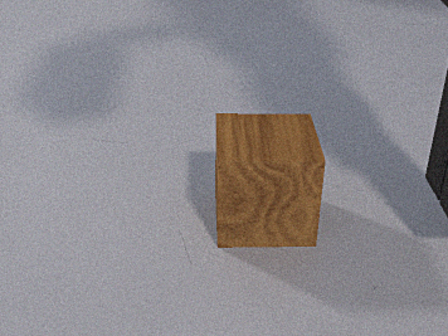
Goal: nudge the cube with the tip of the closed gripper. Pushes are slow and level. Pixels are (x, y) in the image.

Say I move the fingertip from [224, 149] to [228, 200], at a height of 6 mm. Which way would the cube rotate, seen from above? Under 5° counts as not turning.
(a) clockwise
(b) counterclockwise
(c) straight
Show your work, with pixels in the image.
In the image, it goes mostly down.
The center of mass is at [265, 178]. Projected to the push's height, it's at [263, 204].
The push's line passes left of the center of mass.
Pushing down, left of the center of mass, turns it counterclockwise.
Answer: b
